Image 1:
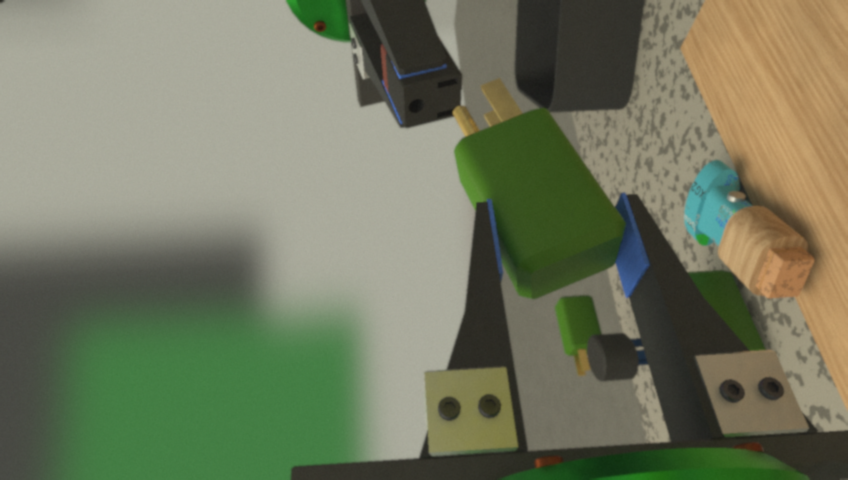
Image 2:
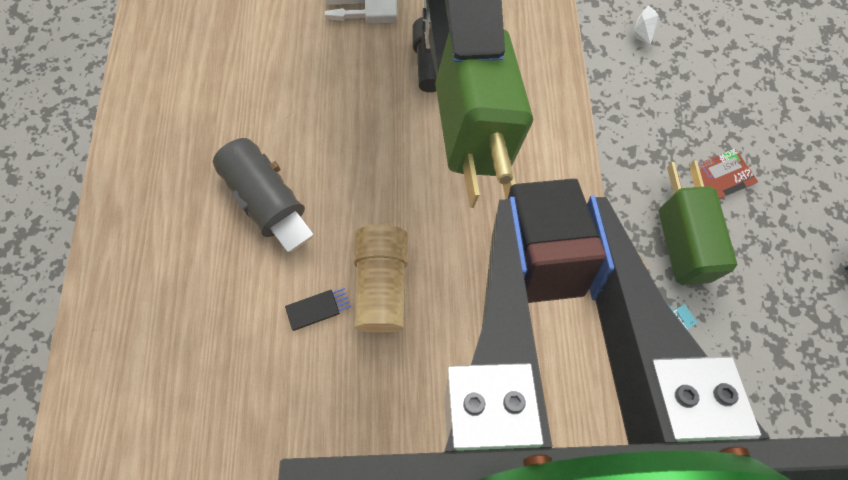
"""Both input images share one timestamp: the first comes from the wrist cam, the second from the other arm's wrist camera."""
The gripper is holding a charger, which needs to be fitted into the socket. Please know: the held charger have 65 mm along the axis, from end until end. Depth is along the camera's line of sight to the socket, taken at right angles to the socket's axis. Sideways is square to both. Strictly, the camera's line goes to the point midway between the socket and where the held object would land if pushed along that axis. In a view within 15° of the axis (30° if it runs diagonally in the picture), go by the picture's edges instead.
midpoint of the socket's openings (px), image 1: [433, 102]
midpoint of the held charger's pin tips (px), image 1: [476, 103]
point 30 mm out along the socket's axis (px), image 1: [466, 163]
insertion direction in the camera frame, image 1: [-0.33, -0.76, 0.56]
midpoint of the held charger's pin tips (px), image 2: [499, 192]
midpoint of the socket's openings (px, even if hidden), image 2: [537, 204]
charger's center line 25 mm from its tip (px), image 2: [486, 134]
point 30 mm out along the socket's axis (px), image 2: [513, 127]
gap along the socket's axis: 13.0 mm
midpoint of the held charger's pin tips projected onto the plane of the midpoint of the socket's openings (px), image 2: [508, 227]
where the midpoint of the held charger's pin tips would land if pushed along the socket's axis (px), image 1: [461, 78]
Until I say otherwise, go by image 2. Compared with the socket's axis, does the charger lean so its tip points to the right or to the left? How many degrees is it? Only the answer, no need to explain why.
2° left
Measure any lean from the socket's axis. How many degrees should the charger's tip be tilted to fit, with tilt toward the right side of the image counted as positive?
2°
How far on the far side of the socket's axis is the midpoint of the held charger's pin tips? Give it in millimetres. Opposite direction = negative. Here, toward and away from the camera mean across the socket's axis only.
7.3
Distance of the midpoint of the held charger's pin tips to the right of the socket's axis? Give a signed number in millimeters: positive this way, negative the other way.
-9.5
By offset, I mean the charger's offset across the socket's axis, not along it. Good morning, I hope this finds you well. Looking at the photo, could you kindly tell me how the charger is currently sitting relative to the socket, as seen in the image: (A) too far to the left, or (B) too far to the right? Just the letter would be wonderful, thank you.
A
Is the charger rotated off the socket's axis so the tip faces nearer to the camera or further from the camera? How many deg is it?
1° nearer
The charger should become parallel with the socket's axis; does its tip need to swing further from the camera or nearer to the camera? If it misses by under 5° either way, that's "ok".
ok
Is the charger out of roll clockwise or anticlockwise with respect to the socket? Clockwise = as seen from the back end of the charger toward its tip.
anticlockwise
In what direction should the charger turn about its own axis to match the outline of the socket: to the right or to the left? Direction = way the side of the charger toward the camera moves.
left
